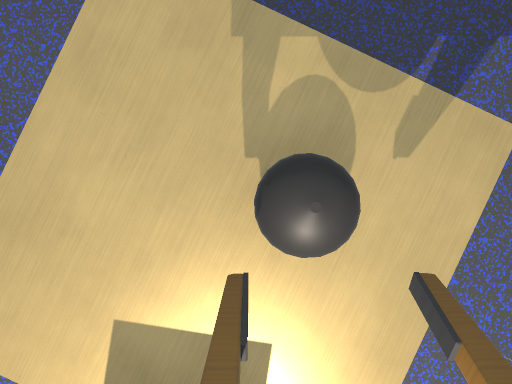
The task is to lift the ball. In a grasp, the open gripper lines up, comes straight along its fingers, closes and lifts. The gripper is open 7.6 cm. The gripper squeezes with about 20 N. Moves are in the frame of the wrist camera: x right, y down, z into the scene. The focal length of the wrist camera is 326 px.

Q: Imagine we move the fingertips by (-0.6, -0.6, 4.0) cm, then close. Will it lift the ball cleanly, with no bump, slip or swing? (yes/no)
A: no

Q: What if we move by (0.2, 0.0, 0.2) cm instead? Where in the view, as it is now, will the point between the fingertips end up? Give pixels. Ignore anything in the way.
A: (332, 278)

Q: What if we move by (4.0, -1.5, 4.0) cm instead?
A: (382, 237)

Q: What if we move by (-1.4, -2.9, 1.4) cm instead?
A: (296, 216)

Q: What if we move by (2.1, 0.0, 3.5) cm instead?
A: (351, 264)
